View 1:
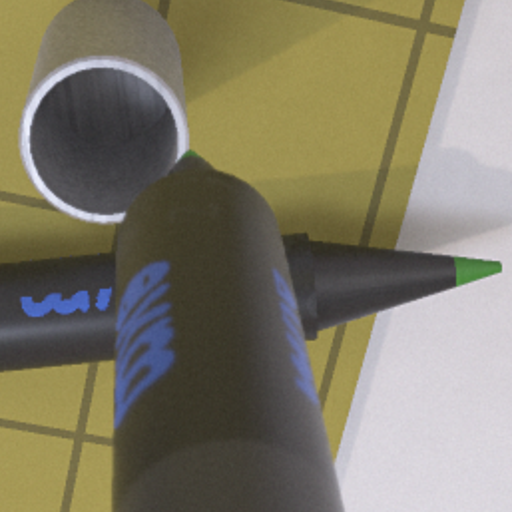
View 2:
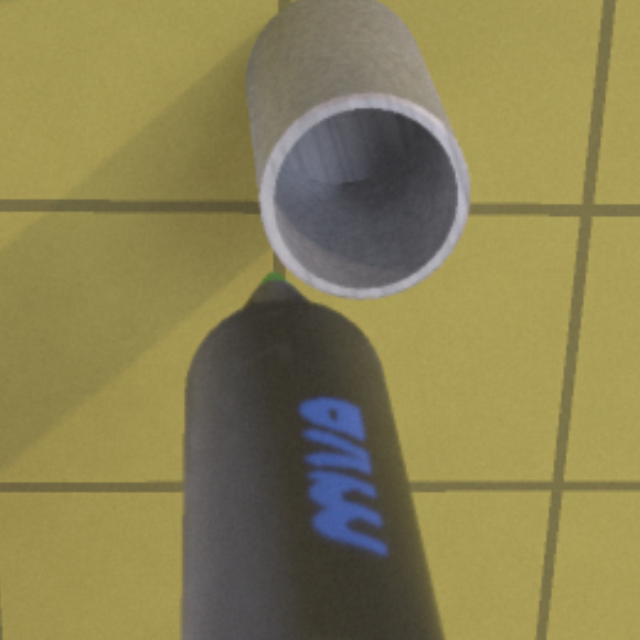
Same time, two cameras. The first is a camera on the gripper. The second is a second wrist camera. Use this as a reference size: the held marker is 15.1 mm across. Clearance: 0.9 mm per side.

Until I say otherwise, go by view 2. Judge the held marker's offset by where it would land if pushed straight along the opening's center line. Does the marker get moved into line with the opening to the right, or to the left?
right
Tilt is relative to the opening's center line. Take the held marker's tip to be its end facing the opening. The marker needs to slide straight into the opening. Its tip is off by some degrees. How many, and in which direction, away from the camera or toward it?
2.3 degrees, away from the camera.
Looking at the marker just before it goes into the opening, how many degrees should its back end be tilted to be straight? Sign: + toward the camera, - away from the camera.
-2.3°
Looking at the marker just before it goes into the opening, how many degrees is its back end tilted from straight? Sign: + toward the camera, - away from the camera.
+2.3°
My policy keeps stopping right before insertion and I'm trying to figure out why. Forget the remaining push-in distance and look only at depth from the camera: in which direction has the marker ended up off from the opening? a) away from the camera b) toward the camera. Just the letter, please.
a
